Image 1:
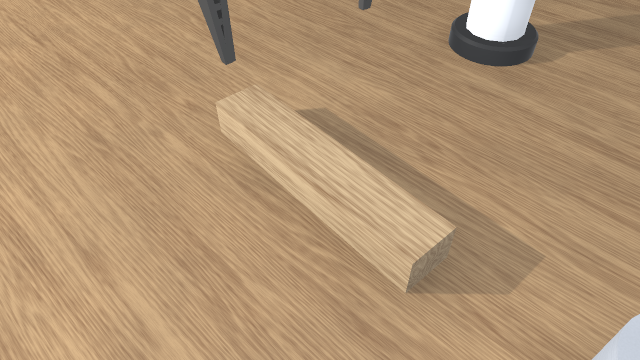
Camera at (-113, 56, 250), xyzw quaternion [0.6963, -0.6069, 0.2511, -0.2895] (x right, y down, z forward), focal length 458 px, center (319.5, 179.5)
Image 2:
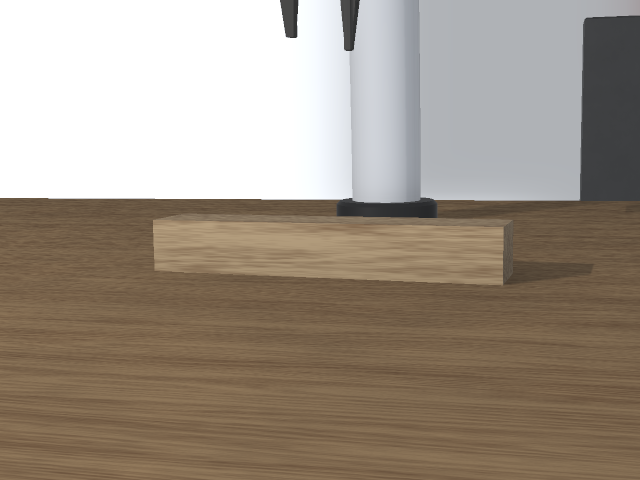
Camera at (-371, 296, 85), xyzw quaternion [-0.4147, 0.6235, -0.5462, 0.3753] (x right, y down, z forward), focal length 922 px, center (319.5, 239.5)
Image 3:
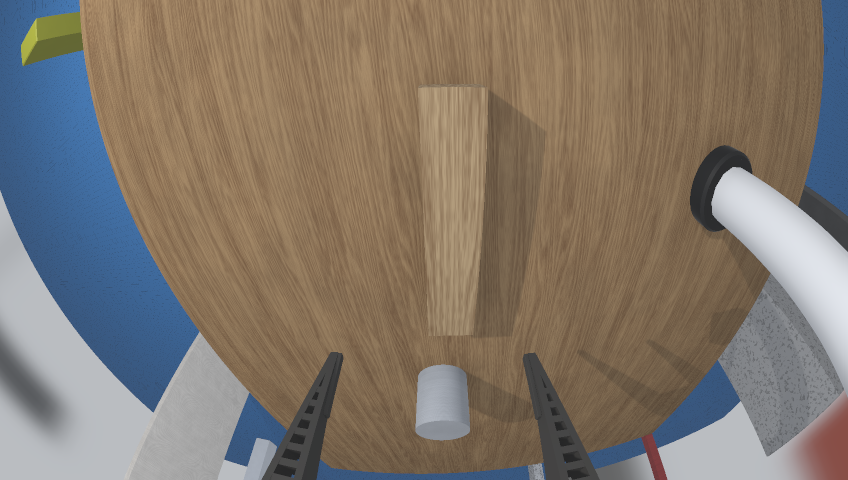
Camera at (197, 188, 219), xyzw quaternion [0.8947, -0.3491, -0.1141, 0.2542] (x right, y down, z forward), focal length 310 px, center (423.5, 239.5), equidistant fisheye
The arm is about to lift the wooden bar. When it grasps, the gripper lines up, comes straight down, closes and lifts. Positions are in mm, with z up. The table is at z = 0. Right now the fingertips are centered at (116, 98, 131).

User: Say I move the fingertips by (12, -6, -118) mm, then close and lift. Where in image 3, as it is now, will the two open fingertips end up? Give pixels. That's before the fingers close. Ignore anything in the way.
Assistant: (393, 226) and (506, 226)

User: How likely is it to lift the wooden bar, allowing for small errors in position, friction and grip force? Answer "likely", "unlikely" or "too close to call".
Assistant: likely

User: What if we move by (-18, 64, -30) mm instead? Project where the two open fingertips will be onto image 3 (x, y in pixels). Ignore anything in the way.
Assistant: (247, 258) and (406, 261)

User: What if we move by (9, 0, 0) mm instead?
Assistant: (354, 348) and (539, 347)

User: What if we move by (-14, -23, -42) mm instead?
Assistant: (372, 327) and (509, 327)

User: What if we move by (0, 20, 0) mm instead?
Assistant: (308, 333) and (499, 338)
